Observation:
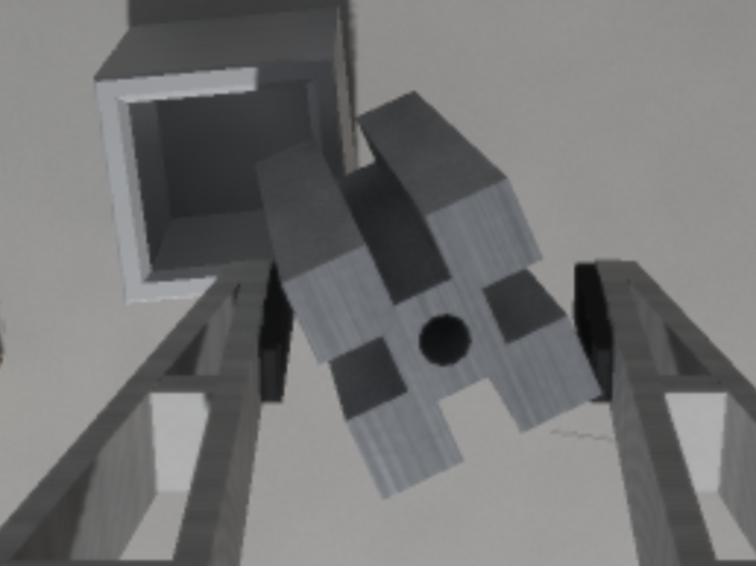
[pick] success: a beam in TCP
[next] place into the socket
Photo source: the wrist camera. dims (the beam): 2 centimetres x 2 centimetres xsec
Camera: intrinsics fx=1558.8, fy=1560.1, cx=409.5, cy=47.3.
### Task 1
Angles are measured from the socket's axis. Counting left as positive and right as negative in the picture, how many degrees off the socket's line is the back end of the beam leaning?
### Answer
-6°
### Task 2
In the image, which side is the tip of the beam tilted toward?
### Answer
Left
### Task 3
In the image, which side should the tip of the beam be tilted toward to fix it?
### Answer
Right
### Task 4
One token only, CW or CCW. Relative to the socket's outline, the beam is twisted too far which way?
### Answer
CCW
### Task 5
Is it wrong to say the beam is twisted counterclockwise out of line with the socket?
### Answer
No
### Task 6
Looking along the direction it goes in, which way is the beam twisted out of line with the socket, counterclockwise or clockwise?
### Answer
It's twisted 18° counterclockwise out of line.
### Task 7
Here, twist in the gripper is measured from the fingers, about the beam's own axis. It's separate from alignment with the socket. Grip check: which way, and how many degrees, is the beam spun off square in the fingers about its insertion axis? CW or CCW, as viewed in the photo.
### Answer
CCW 24°
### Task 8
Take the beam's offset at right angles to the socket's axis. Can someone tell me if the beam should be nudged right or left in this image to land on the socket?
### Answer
It should be nudged left.
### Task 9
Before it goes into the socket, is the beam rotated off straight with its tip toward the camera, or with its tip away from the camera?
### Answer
It's rotated with its tip away from the camera.
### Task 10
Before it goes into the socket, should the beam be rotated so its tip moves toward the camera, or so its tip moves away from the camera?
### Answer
It should be rotated so its tip moves toward the camera.
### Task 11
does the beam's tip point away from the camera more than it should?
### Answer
yes
